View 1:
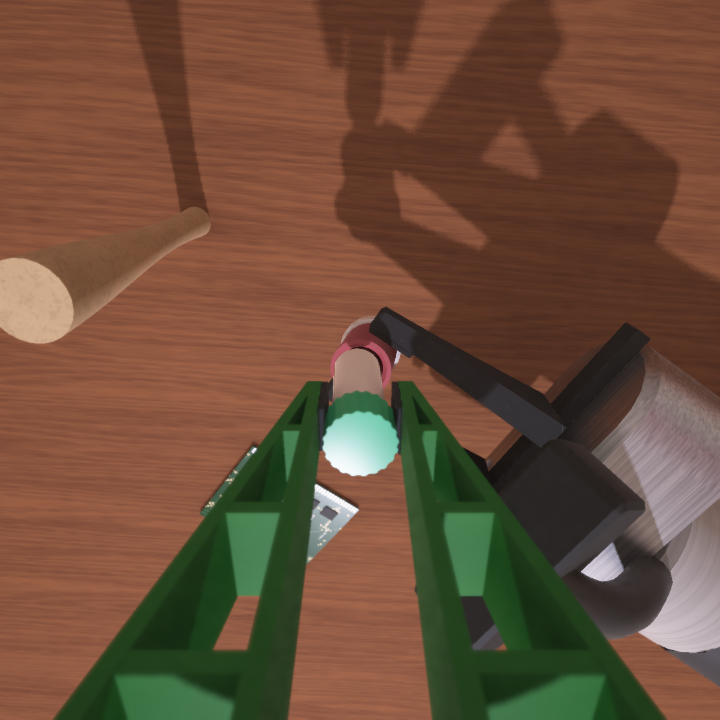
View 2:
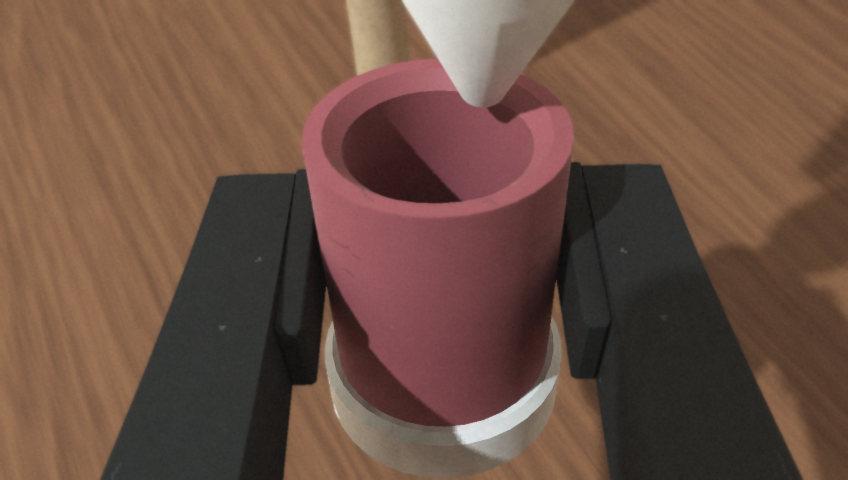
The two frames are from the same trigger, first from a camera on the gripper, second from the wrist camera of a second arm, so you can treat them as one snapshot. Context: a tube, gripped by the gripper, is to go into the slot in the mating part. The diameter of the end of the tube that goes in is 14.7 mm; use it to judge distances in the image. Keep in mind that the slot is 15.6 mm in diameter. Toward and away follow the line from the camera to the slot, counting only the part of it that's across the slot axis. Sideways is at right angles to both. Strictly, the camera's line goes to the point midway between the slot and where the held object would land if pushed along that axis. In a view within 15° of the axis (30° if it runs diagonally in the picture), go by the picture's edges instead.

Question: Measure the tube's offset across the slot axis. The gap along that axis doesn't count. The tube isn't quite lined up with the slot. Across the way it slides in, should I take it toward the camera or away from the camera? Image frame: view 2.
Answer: toward
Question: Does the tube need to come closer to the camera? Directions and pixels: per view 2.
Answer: Yes.
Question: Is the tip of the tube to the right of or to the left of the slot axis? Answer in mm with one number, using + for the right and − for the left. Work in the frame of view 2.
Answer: 3.7
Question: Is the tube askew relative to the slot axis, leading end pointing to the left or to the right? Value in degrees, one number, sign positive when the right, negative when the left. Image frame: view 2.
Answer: 0
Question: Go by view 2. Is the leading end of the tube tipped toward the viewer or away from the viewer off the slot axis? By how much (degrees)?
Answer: 12° away
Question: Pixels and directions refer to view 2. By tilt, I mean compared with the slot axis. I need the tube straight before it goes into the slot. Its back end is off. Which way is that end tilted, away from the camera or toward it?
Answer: Toward the camera.
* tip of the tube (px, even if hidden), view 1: (356, 353)
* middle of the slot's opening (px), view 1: (360, 369)
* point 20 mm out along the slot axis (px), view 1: (351, 388)
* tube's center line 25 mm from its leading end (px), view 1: (357, 386)
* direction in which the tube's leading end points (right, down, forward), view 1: [-0.03, -0.40, 0.92]
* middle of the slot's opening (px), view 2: (437, 128)
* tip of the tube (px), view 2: (482, 91)
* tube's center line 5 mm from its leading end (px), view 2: (484, 44)
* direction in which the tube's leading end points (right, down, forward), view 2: [0.03, 0.56, 0.83]
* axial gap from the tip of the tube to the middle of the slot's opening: 0.5 mm
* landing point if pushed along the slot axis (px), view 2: (482, 96)
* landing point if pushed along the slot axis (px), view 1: (356, 353)
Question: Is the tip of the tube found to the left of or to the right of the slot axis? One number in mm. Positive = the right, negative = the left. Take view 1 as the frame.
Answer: -3.9
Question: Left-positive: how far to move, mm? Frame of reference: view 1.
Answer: -3.9 mm
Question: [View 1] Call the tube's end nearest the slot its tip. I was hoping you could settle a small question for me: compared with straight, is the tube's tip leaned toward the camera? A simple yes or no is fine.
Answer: Yes
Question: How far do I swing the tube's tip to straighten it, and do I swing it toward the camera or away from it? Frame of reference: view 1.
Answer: 2°, away from the camera
